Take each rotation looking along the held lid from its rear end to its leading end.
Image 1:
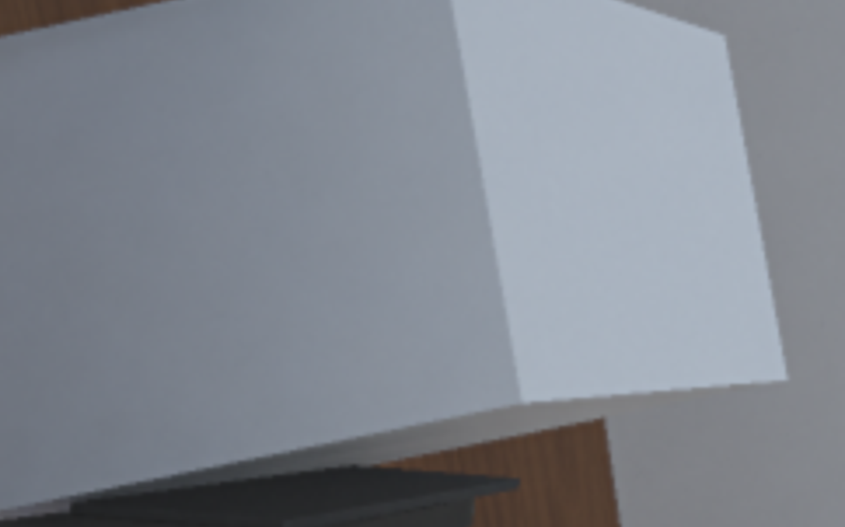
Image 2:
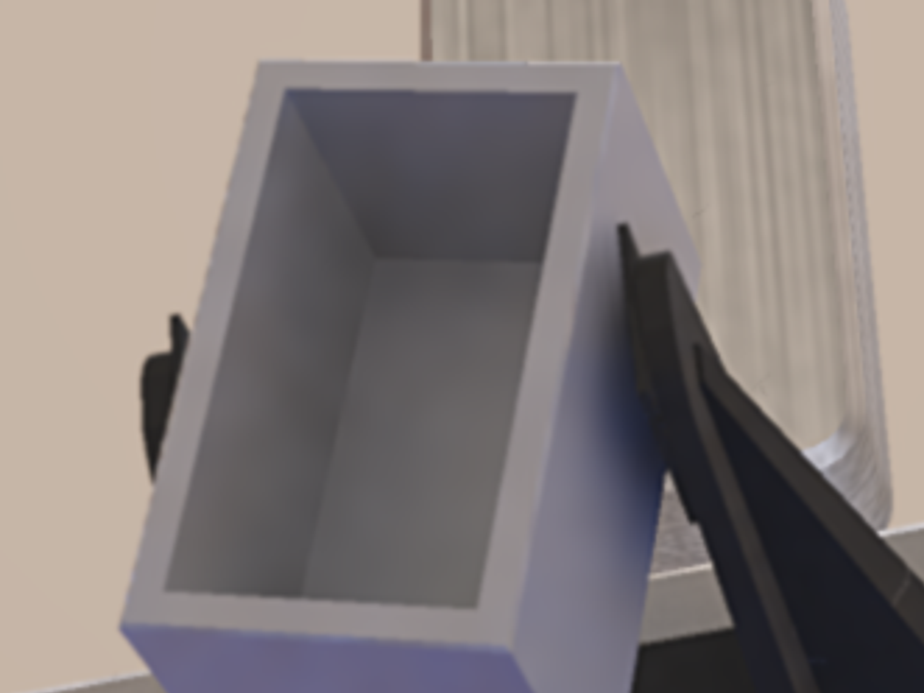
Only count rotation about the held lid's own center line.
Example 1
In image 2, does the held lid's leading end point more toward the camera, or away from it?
Toward

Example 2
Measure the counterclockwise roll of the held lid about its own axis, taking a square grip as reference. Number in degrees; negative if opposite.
+15.6
